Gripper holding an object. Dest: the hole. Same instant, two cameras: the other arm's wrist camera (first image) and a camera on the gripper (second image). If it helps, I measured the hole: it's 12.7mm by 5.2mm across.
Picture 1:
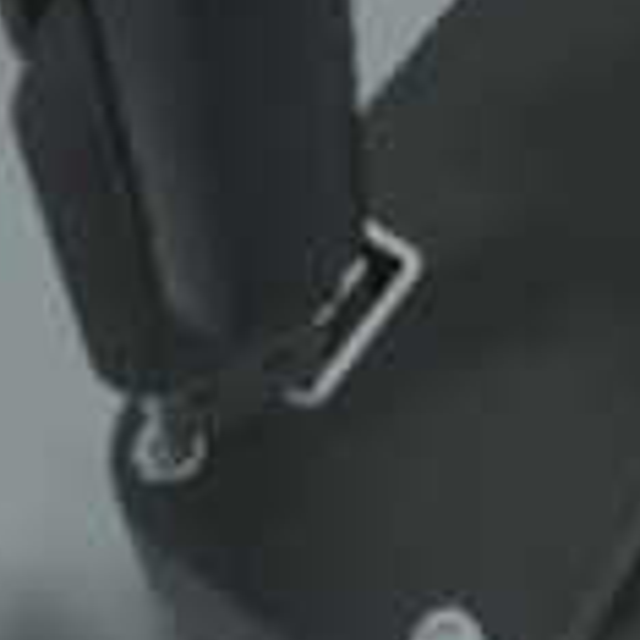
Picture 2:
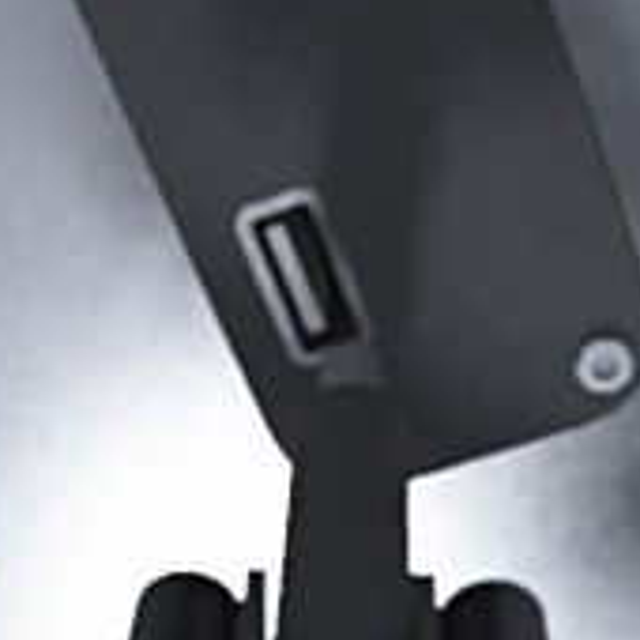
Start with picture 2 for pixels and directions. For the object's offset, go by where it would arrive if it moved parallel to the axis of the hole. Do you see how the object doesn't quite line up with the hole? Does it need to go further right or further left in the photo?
It needs to go further left.
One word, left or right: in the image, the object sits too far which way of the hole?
right
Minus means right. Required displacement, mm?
3.9 mm
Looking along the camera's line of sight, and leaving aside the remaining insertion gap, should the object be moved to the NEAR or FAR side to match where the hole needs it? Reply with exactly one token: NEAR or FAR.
NEAR
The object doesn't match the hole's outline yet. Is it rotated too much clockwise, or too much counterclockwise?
It's rotated too much clockwise.
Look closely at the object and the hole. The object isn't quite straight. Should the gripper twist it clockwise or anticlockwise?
anticlockwise
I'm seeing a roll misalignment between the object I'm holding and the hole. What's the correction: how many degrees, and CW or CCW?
26° CCW
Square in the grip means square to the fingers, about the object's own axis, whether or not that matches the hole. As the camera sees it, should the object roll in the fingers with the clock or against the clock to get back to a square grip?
against the clock
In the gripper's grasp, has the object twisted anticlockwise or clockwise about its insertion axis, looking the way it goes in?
Clockwise
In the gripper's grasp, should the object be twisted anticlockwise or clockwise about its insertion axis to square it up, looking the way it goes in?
Anticlockwise
